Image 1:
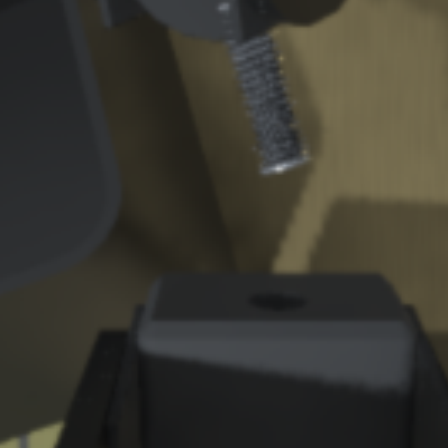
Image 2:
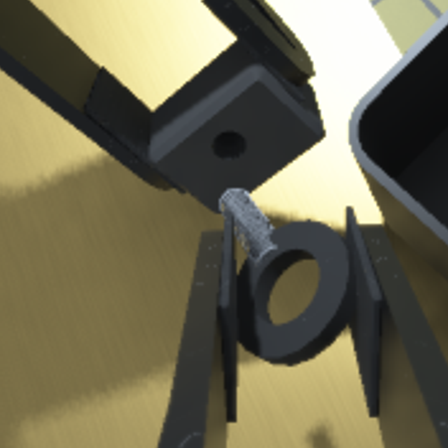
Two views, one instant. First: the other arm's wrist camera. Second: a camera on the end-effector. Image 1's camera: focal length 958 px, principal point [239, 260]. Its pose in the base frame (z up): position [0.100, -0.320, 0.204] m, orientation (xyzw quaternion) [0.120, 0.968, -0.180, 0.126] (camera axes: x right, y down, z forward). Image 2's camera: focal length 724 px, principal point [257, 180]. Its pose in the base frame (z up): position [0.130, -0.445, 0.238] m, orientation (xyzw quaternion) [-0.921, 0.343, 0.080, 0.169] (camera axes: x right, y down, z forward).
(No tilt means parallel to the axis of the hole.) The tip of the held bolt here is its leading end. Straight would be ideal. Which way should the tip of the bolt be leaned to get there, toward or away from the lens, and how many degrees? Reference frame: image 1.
Away from the lens, 6.9°
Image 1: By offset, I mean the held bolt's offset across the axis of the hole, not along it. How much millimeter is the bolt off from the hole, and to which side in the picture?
1.0 mm to the right
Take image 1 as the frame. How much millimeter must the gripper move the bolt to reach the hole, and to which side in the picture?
1.0 mm to the left
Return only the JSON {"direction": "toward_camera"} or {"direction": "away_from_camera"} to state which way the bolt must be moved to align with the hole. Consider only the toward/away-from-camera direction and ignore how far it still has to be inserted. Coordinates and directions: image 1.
{"direction": "toward_camera"}
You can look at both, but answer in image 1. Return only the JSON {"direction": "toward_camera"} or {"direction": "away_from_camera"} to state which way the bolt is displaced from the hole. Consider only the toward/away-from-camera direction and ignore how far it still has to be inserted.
{"direction": "away_from_camera"}
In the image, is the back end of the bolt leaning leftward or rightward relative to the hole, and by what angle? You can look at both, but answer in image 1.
Leftward, 16.8°
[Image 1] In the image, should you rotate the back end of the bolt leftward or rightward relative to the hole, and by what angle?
Rightward, 16.8°
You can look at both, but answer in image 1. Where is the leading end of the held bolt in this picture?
[286, 166]
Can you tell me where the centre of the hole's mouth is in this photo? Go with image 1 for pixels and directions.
[278, 300]
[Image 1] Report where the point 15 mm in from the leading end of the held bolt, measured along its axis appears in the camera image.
[257, 65]
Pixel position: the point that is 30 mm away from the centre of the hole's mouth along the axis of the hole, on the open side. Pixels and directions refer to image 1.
[280, 97]
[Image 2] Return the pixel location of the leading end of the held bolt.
[233, 201]
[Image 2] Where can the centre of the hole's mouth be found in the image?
[229, 145]
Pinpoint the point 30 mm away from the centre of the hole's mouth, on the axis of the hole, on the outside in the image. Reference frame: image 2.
[235, 224]
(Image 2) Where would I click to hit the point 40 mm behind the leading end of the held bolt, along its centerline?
[306, 311]
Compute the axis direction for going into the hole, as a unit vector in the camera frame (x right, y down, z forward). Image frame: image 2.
[-0.08, -0.61, 0.78]
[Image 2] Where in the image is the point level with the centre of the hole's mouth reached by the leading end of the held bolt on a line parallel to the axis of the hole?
[229, 151]
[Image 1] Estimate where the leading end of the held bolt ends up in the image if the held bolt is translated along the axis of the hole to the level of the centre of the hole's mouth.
[285, 297]
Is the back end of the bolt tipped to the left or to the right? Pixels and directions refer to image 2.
right
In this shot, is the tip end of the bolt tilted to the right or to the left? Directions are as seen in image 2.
It's tilted to the left.
